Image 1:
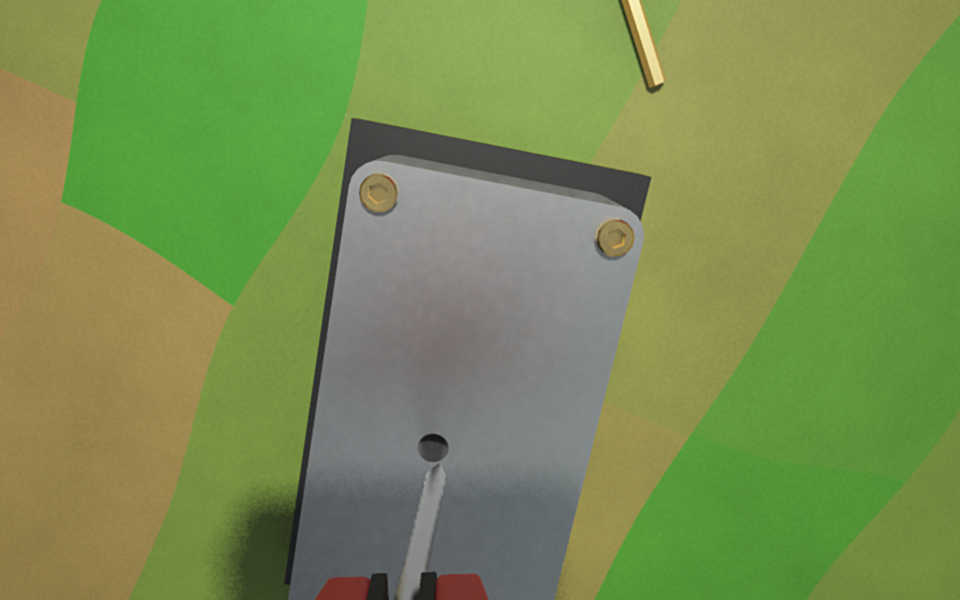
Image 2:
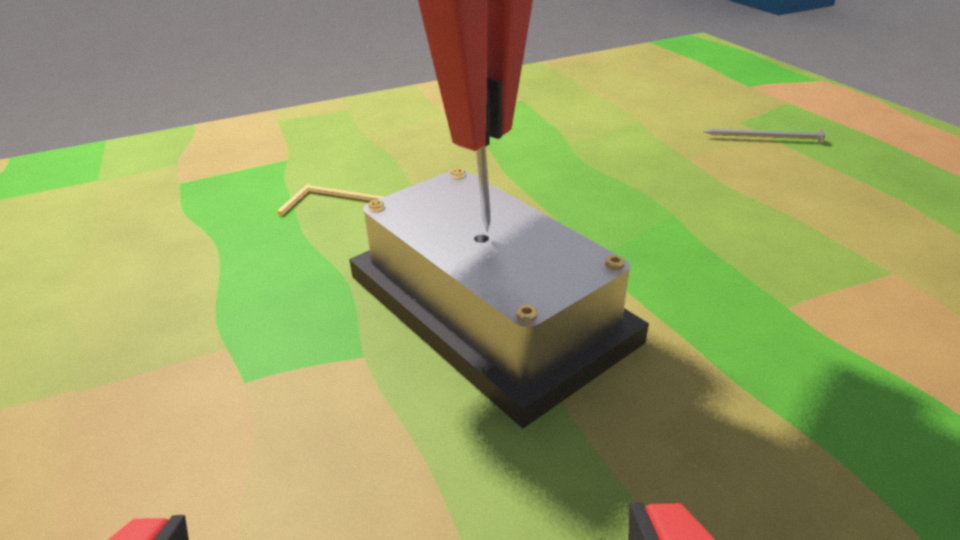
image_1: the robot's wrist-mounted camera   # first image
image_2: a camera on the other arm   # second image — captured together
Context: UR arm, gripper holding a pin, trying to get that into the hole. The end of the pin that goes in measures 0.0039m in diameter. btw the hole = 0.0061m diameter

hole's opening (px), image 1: [433, 447]
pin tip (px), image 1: [439, 464]
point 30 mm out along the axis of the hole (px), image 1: [423, 533]
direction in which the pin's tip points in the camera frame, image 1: [0.05, -0.22, 0.97]
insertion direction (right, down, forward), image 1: [-0.01, -0.24, 0.97]
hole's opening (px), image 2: [481, 238]
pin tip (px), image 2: [487, 231]
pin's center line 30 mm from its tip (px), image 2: [481, 161]
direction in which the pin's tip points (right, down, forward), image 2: [0.08, 0.79, 0.61]
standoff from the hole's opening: 3.2 mm
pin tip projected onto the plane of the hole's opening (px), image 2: [487, 238]
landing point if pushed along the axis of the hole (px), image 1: [439, 456]

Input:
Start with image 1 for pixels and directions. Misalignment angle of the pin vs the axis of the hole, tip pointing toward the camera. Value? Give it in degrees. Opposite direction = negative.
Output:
-1

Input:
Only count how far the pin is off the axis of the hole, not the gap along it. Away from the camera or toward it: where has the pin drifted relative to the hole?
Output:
Away from it

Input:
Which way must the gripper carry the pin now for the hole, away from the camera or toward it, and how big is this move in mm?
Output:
Toward the camera, 1.8 mm.
